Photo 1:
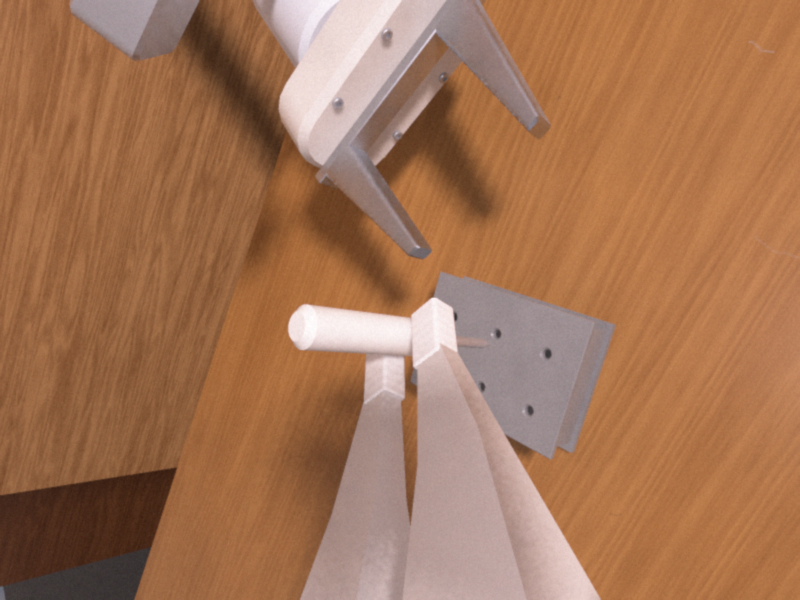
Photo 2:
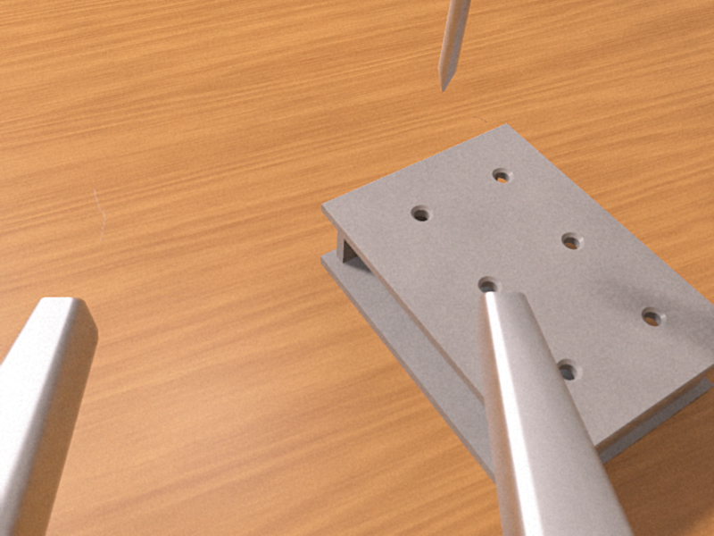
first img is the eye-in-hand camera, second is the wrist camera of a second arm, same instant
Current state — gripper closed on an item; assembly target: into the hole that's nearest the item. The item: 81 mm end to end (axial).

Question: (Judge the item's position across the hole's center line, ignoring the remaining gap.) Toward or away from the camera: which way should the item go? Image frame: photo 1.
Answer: Toward the camera
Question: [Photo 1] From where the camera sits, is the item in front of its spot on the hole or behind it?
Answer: behind
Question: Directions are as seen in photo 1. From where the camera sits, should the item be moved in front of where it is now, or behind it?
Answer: in front
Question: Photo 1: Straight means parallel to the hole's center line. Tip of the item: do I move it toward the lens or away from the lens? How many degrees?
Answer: Away from the lens, 2°
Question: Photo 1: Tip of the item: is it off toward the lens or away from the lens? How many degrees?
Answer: Toward the lens, 2°
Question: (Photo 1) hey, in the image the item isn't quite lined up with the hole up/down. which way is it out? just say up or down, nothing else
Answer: up
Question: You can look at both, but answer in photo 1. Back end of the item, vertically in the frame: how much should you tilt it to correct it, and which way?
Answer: 2°, down
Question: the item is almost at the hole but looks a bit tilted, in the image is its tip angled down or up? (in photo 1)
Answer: its tip is angled down.
